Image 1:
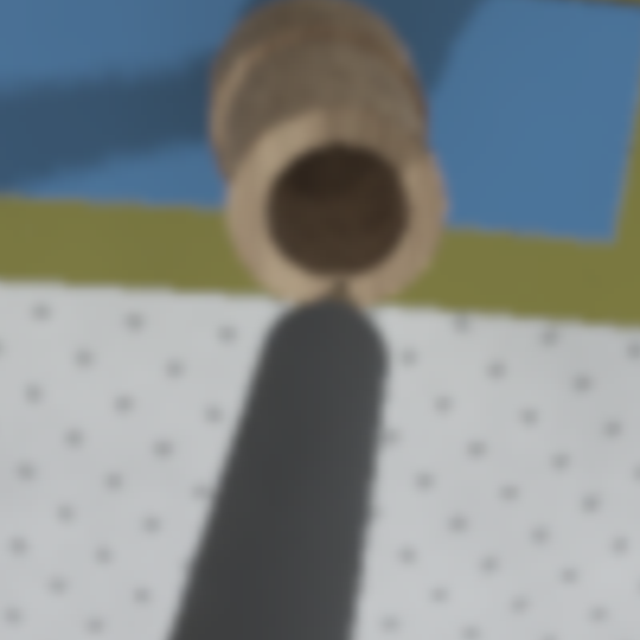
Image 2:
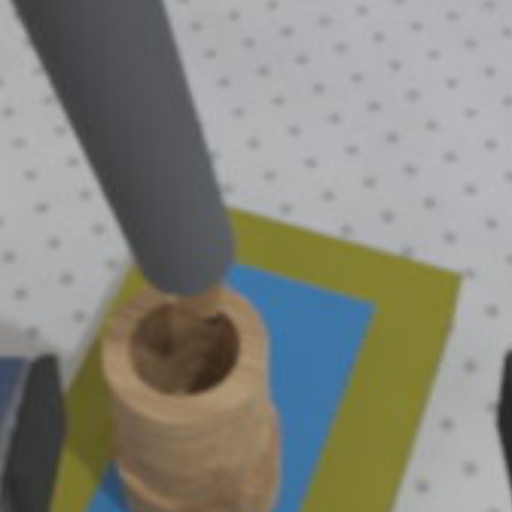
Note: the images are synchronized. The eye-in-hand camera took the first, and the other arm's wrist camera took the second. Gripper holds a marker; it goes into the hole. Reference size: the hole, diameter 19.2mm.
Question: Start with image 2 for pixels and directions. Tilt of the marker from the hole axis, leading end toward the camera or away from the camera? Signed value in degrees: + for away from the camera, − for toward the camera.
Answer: 6.3
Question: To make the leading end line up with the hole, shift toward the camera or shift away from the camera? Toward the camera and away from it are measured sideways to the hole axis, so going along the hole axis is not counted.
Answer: away
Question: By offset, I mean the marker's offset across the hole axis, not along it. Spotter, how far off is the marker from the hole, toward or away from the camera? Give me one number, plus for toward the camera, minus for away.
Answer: +2.4 mm
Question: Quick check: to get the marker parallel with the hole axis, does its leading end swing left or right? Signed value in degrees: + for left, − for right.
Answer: 7.0
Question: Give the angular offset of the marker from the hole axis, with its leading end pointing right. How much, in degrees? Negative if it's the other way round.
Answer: 7.0
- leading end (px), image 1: (341, 286)
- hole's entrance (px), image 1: (337, 211)
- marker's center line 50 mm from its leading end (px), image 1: (304, 452)
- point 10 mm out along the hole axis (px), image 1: (343, 240)
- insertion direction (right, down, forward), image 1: [0.01, -0.58, 0.82]
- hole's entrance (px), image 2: (184, 346)
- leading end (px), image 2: (213, 321)
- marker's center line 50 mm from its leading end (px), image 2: (151, 160)
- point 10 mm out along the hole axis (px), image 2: (180, 316)
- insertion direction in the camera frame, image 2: [0.01, 0.55, 0.83]
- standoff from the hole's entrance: 11.1 mm
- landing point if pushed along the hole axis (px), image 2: (216, 355)
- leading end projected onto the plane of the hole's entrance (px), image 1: (335, 253)
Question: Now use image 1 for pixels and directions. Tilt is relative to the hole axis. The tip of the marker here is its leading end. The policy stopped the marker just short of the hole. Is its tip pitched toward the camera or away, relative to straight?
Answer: Its tip is pitched away from the camera.
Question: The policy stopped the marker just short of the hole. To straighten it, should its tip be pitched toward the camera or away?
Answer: Its tip should be pitched toward the camera.
